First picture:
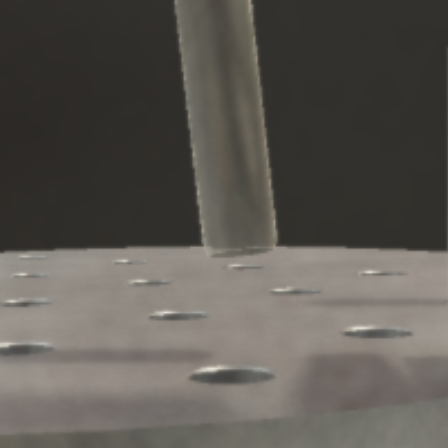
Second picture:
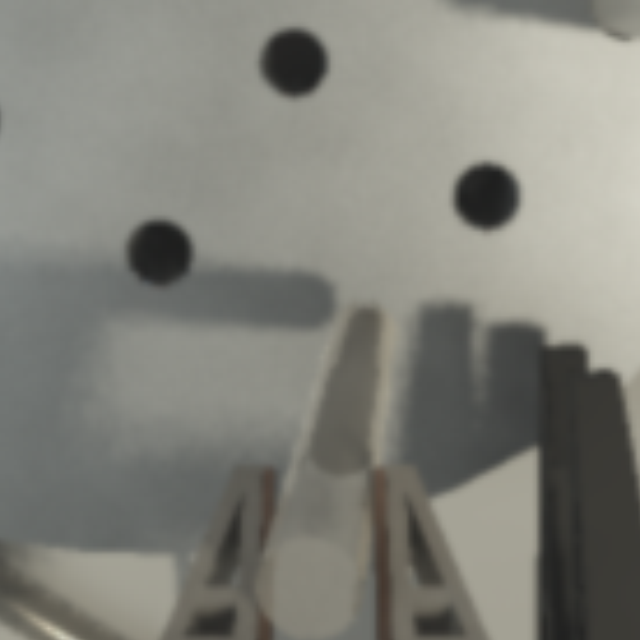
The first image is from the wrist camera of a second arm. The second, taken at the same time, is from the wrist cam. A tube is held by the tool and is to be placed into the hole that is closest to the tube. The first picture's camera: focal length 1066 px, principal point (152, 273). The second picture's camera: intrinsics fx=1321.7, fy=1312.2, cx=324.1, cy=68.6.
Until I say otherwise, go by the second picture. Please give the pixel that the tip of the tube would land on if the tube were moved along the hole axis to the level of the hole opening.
(361, 306)

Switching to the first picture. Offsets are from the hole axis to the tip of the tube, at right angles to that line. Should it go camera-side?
Yes.

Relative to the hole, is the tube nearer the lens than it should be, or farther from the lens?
Farther

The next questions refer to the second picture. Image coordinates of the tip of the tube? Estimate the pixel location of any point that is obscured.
(364, 330)

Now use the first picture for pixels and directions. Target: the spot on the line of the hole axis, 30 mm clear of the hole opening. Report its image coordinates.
(224, 85)

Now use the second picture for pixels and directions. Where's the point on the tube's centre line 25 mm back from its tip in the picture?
(350, 395)

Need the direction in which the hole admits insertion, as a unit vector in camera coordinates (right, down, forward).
[0.00, -0.07, 1.00]

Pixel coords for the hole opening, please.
(351, 384)

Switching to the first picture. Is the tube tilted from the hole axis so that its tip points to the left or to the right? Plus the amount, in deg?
Right, 5 deg

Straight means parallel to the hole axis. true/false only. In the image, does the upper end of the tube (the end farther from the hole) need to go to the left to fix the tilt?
false

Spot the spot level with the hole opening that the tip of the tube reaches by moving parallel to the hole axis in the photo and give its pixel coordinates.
(243, 355)

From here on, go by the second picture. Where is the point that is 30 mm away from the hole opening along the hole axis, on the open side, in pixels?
(356, 464)

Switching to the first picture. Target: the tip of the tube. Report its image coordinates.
(241, 252)

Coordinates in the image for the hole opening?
(231, 374)

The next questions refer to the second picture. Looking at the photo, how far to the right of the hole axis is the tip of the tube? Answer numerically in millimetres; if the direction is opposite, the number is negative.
+2

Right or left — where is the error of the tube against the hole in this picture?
Right
